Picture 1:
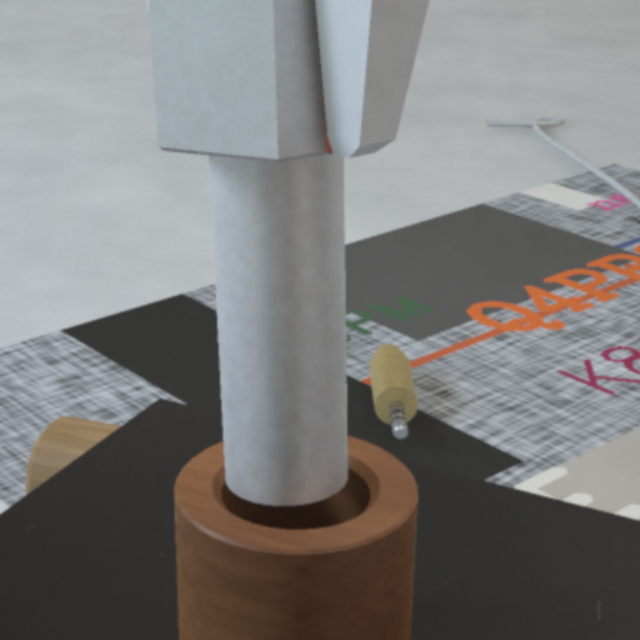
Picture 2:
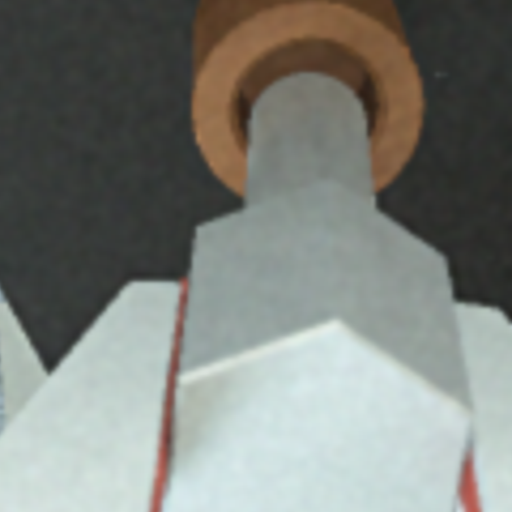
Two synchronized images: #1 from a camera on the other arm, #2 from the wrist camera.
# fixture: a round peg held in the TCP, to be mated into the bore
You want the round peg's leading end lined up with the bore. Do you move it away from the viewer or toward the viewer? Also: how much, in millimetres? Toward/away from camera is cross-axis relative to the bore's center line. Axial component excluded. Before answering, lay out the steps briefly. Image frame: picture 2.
Picture 2: tip at (308, 126), bore at (308, 111)
Picture 1: tip at (286, 476), bore at (295, 484)
Let g be the gap along the axis, d the offset away from picture 2's camera, and s the offset to the right in picture 2
s ≈ -0.3 mm
In picture 2 it looks 1.9 mm out along the axis: 0.41 g + 0.91 d = 1.9
In picture 1 it looks 1.0 mm out along the axis: 0.86 g - 0.37 d - 0.34 s = 1.0
Solving: g = 1.6 mm, d = 1.4 mm
Answer: 1.4 mm toward
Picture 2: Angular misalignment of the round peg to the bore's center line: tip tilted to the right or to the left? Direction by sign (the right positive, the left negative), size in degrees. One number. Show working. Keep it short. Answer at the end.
Tip at (308, 126)
50 mm back along its center line: (312, 340)
If it were straight, that would be at (342, 341)
The difference has a component of 29.2 px to the left
At about 10.18 px/mm, that's 29.2 / 10.18 = 2.9 mm
Its back end leans asin(2.9 / 50) = 3° that way, so its tip points to the right
Answer: 3
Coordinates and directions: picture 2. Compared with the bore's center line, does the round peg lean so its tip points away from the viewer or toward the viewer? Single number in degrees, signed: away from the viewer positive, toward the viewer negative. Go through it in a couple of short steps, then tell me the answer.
Tip at (308, 126)
50 mm back along its center line: (312, 340)
If it were straight, that would be at (342, 341)
The difference has a component of 5.0 px toward the viewer
At about 8.91 px/mm, that's 5.0 / 8.91 = 0.6 mm
Its back end leans asin(0.6 / 50) = 1° that way, so its tip points away from the viewer
Answer: 1
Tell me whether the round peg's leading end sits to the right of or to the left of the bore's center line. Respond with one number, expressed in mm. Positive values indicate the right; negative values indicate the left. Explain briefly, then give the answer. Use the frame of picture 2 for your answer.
Tip at (308, 126), bore at (308, 111)
Gap along the axis ≈ 1.6 mm
Pushed straight in, it lands at (307, 121)
Its miss has a component of 2.6 px to the left
Scale that way ≈ 7.65 px/mm
Offset = 2.6 / 7.65 = 0.3 mm
Answer: -0.3
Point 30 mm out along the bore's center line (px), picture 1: (298, 259)
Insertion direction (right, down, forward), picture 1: [0.00, 0.91, 0.42]
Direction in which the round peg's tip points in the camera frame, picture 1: [0.04, 0.92, 0.38]
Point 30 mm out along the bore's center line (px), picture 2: (326, 222)
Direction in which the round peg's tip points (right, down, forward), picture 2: [0.06, -0.29, 0.96]
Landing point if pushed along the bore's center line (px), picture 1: (286, 487)
